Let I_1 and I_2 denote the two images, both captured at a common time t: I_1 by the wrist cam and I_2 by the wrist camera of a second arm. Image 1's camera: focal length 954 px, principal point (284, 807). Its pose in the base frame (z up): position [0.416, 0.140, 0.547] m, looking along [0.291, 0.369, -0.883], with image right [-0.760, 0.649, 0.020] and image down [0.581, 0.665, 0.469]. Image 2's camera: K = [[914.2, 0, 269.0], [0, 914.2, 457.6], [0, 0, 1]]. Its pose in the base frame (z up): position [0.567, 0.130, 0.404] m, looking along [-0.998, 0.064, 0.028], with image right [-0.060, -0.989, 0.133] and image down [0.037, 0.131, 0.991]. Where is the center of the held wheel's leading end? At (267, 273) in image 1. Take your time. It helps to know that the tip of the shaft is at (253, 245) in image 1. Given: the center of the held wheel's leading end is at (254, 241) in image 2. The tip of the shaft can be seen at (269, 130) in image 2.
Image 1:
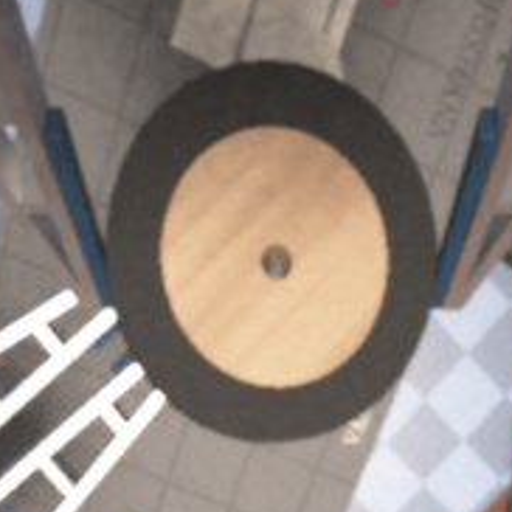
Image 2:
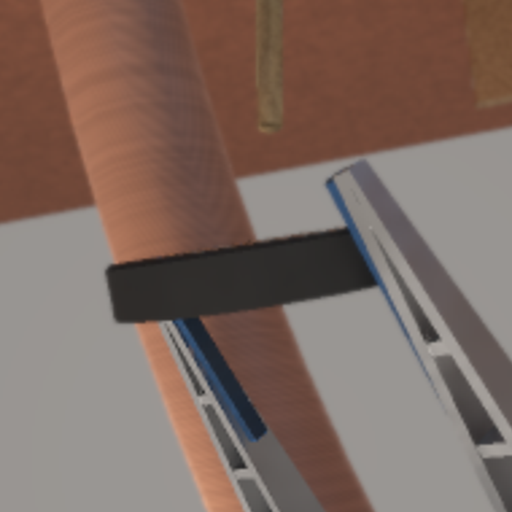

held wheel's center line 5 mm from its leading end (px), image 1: (272, 267)
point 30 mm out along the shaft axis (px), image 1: (270, 258)
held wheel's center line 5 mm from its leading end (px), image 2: (259, 271)
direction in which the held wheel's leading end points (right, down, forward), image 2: [-0.15, -0.96, -0.24]
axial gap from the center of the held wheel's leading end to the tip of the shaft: 18.9 mm
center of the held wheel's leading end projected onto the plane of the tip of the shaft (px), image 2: (254, 127)
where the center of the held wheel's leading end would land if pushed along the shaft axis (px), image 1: (256, 264)

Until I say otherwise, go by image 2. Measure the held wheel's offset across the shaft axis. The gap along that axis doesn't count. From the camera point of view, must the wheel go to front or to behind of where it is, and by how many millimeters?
To behind, 1.3 mm

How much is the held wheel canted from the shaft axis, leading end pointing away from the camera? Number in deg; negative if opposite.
-11

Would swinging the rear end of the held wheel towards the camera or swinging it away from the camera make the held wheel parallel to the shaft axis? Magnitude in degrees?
11° towards

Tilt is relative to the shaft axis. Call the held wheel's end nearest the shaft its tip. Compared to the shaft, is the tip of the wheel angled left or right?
Left.

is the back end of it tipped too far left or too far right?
right
